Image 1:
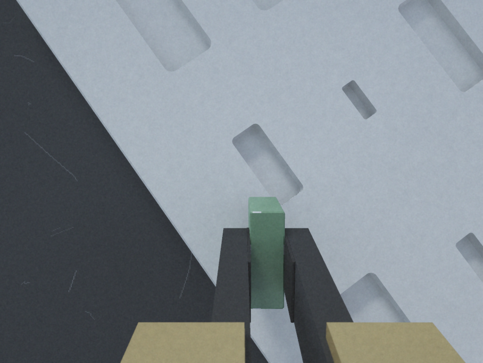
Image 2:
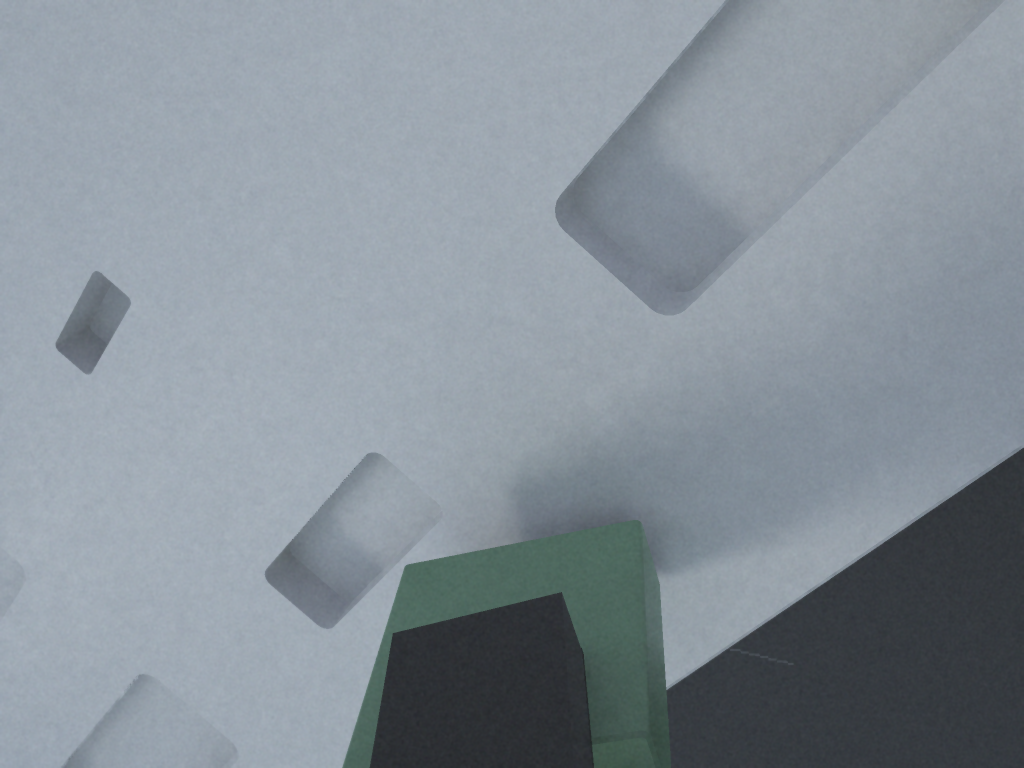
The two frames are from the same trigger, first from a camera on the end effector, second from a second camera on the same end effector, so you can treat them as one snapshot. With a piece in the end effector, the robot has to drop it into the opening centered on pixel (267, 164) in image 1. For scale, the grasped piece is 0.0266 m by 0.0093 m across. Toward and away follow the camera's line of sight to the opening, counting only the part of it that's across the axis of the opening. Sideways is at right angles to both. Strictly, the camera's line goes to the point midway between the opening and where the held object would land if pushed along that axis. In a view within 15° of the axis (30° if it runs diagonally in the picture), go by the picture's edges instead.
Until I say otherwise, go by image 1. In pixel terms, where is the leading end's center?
[262, 236]
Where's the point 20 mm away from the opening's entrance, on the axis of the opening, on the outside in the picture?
[274, 153]
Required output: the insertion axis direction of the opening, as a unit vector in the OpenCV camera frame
[-0.06, 0.13, 0.99]
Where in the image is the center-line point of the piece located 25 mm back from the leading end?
[266, 256]
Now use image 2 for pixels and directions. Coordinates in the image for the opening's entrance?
[348, 546]
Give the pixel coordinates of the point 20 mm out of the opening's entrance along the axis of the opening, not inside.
[260, 654]
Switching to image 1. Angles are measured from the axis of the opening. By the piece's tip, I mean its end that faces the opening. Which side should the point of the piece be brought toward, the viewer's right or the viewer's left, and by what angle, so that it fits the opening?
The viewer's left, 3°
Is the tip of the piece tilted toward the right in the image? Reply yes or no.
yes
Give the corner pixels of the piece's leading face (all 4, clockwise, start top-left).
[248, 196], [276, 196], [276, 276], [248, 276]
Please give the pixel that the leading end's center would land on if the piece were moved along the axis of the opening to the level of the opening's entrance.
[261, 237]
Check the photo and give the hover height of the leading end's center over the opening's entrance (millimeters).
4 mm
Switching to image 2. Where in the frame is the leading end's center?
[530, 575]
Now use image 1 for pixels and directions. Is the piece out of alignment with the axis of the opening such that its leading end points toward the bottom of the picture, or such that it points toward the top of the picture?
Up
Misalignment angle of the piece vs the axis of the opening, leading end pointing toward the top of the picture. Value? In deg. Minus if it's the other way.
13
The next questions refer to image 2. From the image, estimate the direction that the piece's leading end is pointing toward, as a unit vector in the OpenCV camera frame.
[0.09, -0.44, 0.89]
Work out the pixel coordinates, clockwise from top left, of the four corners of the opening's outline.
[372, 446], [448, 512], [327, 633], [260, 575]
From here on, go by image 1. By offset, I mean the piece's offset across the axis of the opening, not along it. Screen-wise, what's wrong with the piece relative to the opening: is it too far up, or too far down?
It's too far down on the screen.
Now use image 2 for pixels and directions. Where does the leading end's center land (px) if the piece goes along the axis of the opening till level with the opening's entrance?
[542, 553]
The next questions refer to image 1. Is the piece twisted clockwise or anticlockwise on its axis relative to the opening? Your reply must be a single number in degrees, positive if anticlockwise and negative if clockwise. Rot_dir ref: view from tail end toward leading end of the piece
-35
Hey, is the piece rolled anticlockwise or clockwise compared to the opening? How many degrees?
Clockwise, 35 deg
